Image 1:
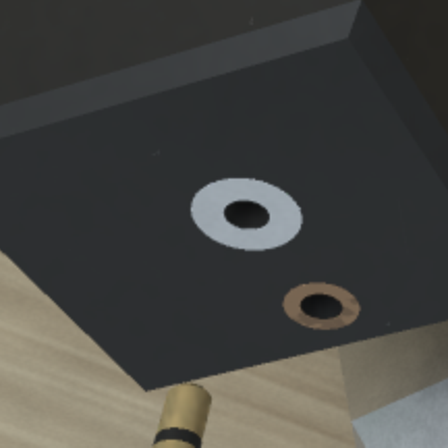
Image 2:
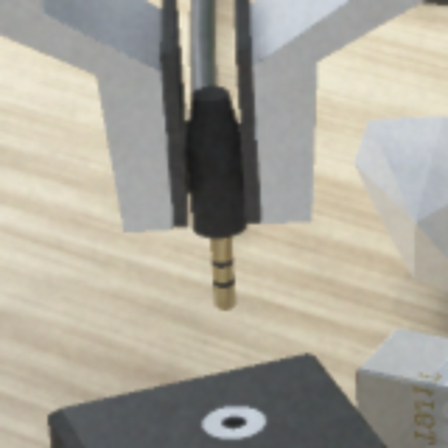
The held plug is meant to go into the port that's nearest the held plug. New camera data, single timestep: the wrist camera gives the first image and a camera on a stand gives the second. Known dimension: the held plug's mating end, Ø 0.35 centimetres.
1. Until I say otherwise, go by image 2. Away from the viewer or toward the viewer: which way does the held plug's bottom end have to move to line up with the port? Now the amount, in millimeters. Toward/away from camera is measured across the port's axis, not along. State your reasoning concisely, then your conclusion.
Image 2: leading end at [225, 306], port at [234, 422]
Image 1: leading end at [191, 391], port at [246, 214]
Let g be the gap along the axis, d the offset away from image 2's camera, and s the offset to the right in image 2
s ≈ 0.0 mm
In image 2 it looks 18.2 mm out along the axis: 0.86 g + 0.5 d = 18.2
In image 1 it looks 14.2 mm out along the axis: 0.78 g - 0.58 d - 0.23 s = 14.2
Solving: g = 19.9 mm, d = 2.2 mm
Answer: 2.2 mm toward

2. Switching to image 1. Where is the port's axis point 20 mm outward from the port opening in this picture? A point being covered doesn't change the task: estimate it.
[197, 409]

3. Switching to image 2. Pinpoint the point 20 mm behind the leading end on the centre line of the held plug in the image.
[217, 191]

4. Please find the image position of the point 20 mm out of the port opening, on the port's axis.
[226, 312]

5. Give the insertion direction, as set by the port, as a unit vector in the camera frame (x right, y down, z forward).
[0.06, 0.83, 0.55]

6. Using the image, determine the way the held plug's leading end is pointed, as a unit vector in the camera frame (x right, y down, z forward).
[0.06, 0.83, 0.55]

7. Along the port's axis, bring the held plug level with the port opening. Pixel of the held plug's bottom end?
[233, 415]

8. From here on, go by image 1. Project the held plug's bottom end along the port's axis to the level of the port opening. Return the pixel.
[241, 198]
